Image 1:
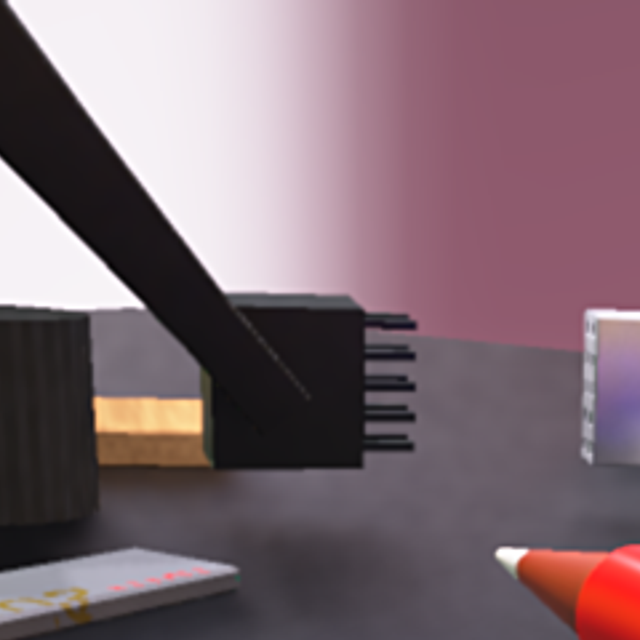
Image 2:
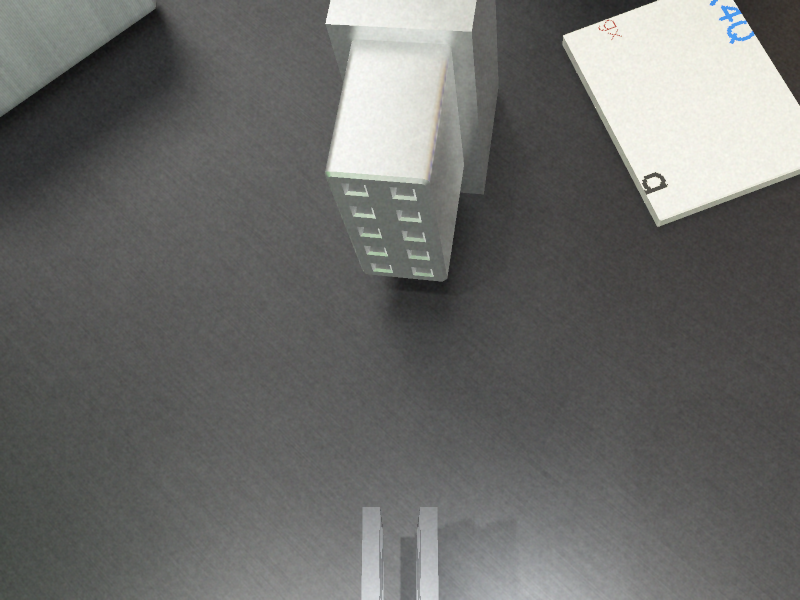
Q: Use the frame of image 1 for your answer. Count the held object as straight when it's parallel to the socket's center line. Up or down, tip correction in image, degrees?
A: Down 2°

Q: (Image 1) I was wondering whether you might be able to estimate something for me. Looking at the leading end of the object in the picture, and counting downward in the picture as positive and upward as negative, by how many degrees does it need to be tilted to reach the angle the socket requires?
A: +2°

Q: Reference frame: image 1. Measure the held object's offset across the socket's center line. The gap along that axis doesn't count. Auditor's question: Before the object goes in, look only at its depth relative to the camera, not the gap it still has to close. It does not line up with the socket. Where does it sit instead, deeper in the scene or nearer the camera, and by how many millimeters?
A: Nearer the camera, 5.9 mm

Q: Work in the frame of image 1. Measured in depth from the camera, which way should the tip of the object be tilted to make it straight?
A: Toward the camera
